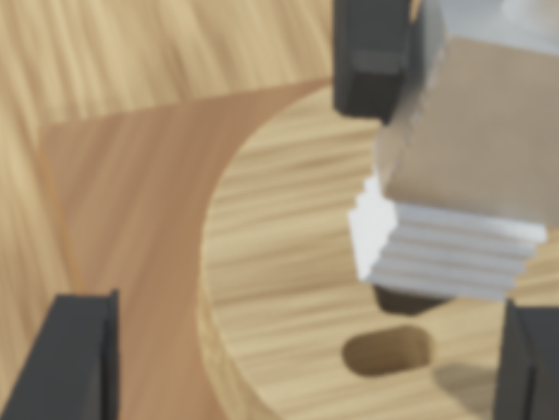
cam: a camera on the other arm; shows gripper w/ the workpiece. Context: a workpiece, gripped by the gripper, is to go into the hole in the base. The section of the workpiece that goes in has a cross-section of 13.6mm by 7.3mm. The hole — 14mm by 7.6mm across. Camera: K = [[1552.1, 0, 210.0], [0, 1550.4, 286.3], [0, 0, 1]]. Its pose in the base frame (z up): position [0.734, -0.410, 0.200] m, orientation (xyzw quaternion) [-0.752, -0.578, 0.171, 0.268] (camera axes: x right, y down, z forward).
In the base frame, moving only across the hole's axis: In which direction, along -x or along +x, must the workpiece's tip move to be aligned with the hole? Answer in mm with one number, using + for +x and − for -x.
1.5
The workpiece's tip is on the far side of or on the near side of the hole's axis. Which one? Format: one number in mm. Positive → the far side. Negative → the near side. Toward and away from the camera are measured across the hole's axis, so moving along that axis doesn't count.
1.5
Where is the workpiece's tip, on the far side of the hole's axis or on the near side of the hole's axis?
Far side
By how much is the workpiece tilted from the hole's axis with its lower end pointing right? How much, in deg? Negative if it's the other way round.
-12
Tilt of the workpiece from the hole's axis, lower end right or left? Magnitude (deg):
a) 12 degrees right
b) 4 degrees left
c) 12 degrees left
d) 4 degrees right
c
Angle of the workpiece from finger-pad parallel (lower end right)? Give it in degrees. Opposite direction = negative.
-13
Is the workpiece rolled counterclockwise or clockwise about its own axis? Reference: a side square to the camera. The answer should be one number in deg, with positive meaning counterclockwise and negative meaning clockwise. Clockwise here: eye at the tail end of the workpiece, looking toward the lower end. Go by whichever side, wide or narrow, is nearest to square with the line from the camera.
31
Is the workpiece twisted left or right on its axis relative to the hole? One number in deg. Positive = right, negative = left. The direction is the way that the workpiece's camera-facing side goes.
-13
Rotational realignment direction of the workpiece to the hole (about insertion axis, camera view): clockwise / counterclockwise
counterclockwise
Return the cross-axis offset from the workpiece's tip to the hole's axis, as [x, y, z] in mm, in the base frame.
[1.5, -0.5, 0.0]
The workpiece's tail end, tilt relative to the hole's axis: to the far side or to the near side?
Far side
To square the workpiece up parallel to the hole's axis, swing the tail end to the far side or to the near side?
Near side
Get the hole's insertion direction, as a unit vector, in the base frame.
[0.00, 0.00, -1.00]
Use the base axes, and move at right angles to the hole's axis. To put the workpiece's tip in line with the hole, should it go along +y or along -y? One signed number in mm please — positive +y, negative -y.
-0.5
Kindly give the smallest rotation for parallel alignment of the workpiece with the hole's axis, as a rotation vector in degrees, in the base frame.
[14, 1, 0]
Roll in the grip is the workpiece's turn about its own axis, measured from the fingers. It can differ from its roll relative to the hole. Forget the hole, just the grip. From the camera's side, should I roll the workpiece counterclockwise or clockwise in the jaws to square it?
clockwise
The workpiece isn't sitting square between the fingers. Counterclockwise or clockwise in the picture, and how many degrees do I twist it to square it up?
Clockwise, 8°
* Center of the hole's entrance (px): (389, 351)
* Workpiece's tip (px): (398, 306)
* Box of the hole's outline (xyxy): [341, 324, 437, 378]
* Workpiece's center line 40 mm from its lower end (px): (523, 91)
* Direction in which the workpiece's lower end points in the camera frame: [-0.28, 0.64, 0.72]
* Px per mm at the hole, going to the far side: 5.8
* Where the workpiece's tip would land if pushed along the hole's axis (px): (389, 341)
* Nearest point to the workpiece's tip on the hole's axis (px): (398, 315)
